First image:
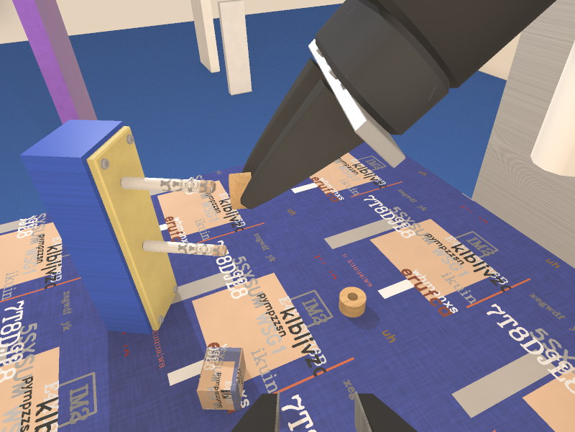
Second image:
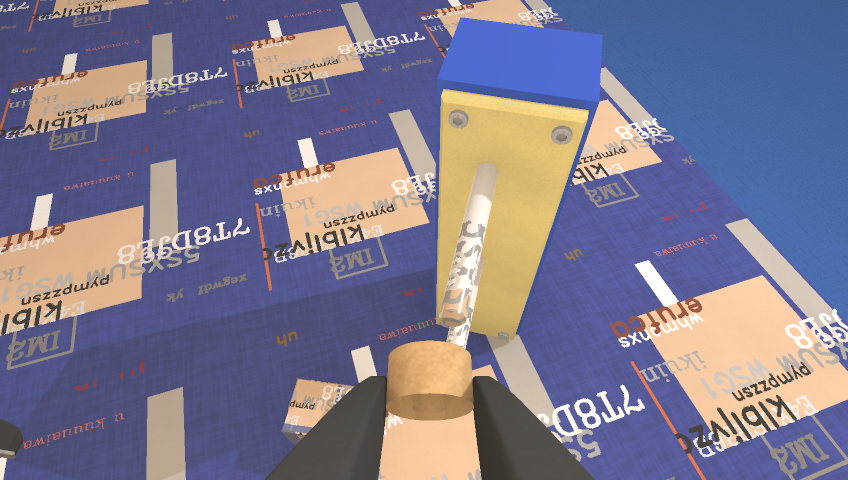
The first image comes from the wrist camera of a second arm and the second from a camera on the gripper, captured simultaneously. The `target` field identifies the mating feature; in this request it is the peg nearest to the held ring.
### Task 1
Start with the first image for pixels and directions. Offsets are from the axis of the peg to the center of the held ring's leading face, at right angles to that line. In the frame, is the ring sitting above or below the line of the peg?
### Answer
Below

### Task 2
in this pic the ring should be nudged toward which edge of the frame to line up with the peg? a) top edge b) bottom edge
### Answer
a

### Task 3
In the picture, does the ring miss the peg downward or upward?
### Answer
It misses downward in the picture.

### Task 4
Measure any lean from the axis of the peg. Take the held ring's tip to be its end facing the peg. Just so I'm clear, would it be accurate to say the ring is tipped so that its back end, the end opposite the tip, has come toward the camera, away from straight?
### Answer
No

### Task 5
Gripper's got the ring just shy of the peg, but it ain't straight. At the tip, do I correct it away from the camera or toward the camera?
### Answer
Away

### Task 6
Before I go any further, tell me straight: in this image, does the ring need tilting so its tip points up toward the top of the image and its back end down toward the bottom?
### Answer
Yes

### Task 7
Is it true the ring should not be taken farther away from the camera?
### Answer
No
